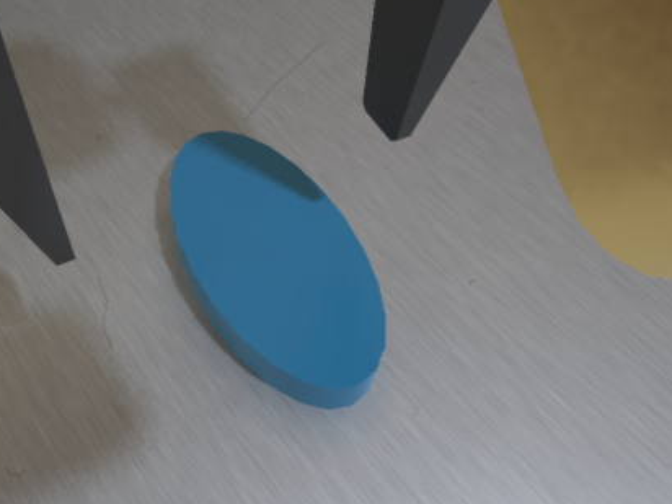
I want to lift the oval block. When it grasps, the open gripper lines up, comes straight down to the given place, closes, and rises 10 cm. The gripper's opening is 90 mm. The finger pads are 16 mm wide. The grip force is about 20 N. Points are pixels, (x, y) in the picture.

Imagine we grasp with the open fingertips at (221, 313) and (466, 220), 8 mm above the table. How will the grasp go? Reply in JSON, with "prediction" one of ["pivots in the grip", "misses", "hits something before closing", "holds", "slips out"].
{"prediction": "hits something before closing"}
